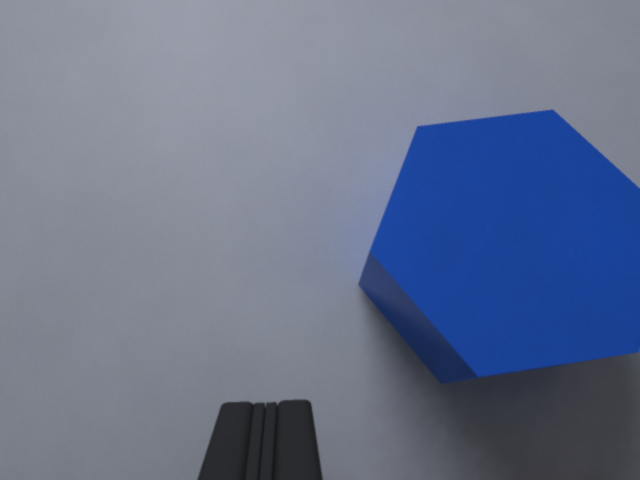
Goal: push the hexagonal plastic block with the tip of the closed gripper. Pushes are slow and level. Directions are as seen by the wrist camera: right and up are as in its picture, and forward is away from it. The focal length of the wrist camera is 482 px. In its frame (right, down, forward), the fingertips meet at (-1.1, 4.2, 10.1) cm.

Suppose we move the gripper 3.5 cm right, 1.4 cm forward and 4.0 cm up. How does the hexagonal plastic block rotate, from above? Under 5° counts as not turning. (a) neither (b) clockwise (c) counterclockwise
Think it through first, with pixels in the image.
The push goes from (269, 439) to (422, 247).
In the image, it goes mostly up.
The center of mass is at (494, 251). Projected to the push's height, it's at (486, 258).
The push's line passes left of the center of mass.
Pushing up, left of the center of mass, turns it clockwise.
Answer: b

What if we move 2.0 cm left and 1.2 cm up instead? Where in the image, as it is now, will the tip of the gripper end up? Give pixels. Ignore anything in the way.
(171, 382)

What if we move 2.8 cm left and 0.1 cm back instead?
(134, 441)

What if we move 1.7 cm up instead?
(269, 355)
